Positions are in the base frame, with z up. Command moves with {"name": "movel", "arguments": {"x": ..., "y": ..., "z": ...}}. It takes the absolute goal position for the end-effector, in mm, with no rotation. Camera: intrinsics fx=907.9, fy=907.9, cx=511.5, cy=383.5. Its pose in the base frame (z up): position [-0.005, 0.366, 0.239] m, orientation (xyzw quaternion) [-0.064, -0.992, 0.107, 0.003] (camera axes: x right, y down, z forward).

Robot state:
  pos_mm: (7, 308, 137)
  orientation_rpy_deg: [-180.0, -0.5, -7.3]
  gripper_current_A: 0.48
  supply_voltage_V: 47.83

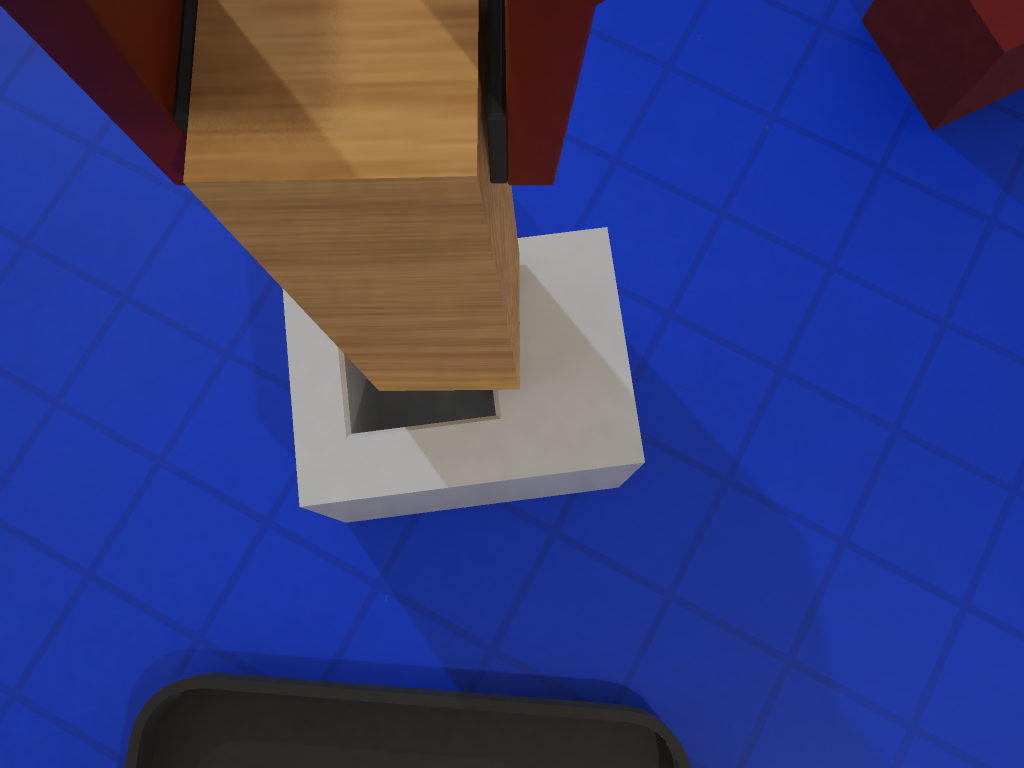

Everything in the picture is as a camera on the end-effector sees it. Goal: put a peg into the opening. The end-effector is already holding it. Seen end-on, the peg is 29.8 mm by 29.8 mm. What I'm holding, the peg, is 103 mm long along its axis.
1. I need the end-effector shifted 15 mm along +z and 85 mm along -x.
{"name": "movel", "arguments": {"x": -78, "y": 308, "z": 152}}
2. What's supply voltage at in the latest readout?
47.83 V
